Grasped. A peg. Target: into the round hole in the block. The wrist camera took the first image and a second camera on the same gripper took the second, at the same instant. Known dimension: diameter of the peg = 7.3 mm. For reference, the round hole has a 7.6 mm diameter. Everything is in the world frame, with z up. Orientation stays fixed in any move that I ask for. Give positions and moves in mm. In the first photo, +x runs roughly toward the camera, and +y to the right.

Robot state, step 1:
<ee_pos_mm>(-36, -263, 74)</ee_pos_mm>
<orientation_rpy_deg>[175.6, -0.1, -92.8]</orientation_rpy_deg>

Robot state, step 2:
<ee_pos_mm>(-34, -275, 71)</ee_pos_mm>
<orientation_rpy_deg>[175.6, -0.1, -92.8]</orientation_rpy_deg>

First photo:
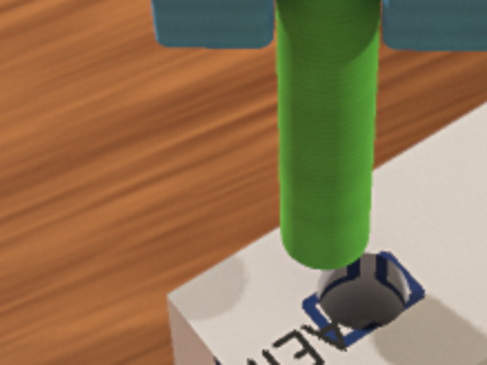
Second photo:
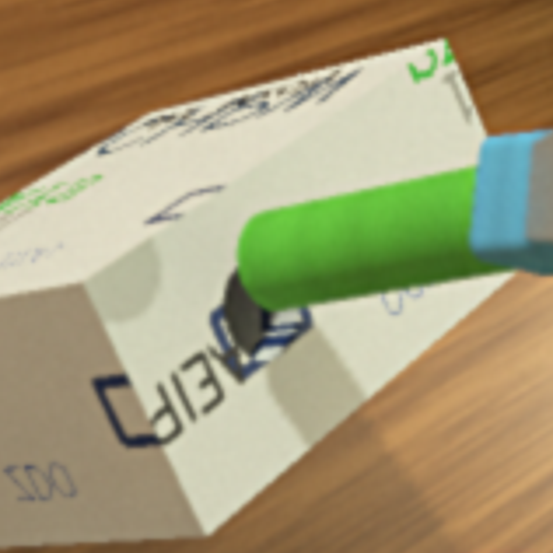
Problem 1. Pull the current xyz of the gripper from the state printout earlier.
(-34, -275, 71)

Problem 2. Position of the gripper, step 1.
(-36, -263, 74)

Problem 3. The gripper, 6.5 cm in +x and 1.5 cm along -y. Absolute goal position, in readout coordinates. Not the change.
(31, -290, 71)

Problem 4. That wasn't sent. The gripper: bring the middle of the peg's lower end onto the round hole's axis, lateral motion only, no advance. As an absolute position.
(-31, -272, 71)
